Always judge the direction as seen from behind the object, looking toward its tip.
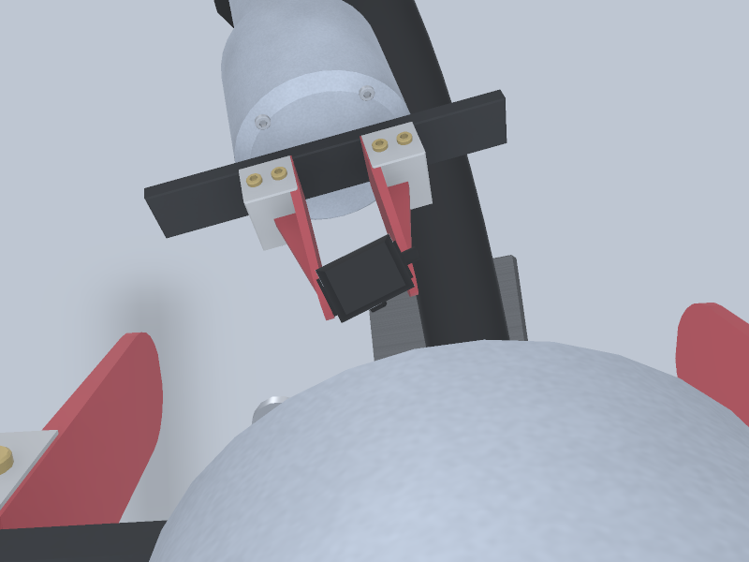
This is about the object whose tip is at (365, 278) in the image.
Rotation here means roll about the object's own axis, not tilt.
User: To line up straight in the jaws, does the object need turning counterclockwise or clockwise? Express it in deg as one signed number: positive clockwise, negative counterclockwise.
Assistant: -11
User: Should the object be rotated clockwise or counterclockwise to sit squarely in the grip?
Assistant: Counterclockwise
